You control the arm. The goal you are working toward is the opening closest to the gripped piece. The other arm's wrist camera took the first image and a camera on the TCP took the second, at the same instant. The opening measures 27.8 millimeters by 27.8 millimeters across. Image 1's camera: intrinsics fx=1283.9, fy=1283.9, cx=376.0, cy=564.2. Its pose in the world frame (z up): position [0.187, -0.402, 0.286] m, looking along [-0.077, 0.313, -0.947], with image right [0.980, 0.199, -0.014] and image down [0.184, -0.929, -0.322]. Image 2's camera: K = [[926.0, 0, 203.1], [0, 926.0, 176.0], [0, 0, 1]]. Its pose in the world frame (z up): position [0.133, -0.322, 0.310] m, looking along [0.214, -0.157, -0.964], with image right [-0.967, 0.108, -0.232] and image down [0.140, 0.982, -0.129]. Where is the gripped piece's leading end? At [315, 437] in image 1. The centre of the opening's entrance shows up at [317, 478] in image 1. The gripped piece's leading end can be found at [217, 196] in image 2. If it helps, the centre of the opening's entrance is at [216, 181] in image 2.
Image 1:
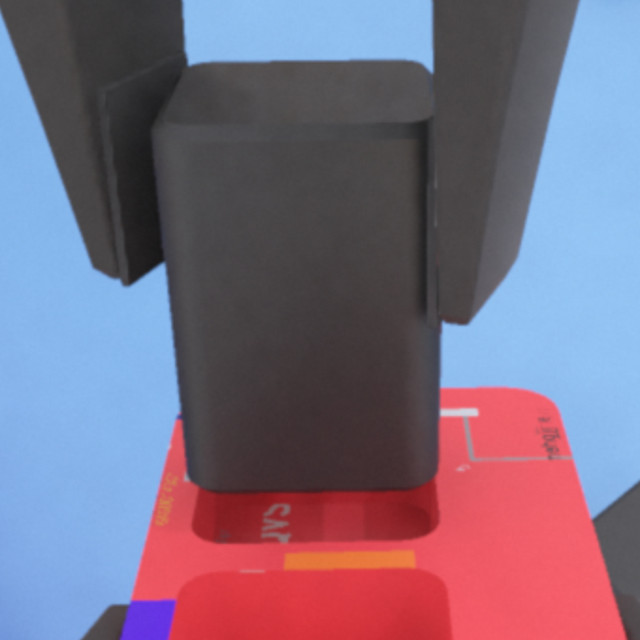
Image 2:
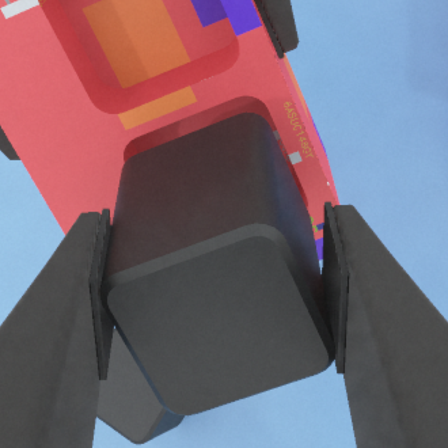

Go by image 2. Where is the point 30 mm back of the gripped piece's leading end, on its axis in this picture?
[219, 293]
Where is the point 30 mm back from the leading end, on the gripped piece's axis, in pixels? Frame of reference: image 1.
[305, 179]
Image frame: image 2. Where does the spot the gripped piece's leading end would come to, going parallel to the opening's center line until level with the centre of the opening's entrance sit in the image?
[217, 181]
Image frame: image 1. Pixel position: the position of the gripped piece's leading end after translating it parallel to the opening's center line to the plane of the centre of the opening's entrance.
[317, 478]
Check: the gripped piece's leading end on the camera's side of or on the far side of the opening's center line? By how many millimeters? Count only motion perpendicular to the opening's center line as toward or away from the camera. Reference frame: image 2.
0.0 mm
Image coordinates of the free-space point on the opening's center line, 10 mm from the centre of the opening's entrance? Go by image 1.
[314, 402]
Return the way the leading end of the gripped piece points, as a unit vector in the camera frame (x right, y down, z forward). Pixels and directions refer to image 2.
[0.01, -0.47, 0.88]
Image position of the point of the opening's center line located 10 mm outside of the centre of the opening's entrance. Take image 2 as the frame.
[217, 208]
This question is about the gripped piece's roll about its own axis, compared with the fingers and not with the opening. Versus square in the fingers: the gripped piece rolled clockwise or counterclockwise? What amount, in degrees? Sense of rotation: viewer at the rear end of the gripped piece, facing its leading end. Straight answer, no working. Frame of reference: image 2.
counterclockwise, 21.7 deg
